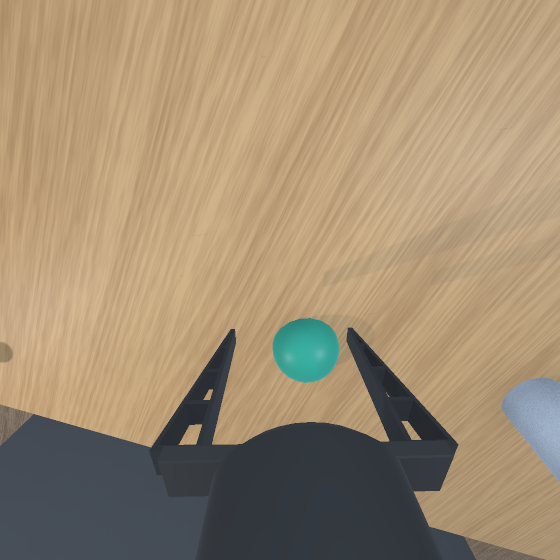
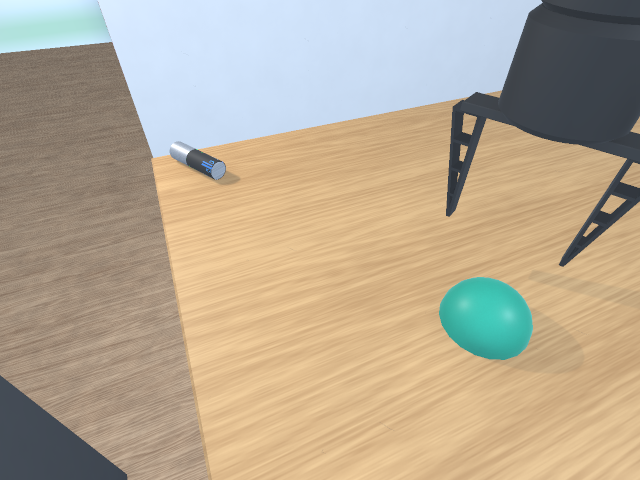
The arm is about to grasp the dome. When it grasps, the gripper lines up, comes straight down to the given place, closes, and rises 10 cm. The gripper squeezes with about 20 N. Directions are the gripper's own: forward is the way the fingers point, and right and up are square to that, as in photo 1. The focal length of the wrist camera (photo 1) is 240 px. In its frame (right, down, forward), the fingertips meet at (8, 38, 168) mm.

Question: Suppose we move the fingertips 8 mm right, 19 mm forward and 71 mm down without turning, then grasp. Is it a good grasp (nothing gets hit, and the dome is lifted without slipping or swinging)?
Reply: No

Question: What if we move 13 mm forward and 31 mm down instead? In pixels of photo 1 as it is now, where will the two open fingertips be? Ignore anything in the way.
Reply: (240, 358) and (338, 357)

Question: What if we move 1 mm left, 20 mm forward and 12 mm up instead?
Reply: (237, 306) and (340, 305)

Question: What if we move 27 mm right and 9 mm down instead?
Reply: (274, 346) and (382, 344)

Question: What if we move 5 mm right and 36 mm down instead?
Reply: (245, 375) and (348, 374)
